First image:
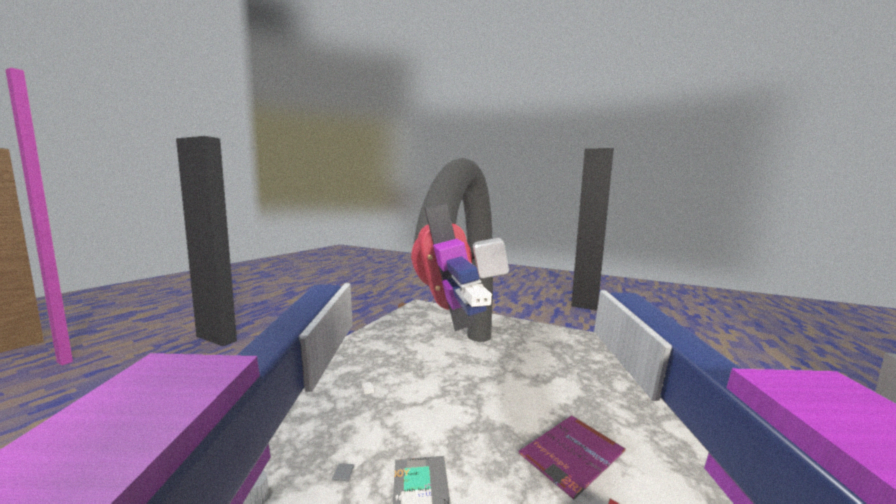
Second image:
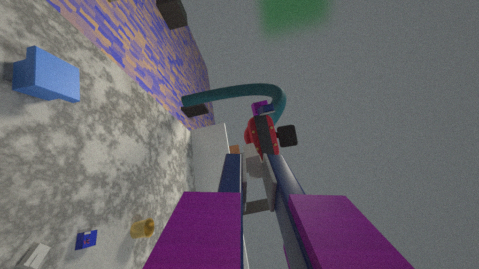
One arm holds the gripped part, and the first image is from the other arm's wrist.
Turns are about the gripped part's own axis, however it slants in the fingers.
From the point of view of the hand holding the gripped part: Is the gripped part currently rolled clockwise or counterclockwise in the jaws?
Counterclockwise
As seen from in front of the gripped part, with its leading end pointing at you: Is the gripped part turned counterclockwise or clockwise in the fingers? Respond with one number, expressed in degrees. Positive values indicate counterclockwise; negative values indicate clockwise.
-15
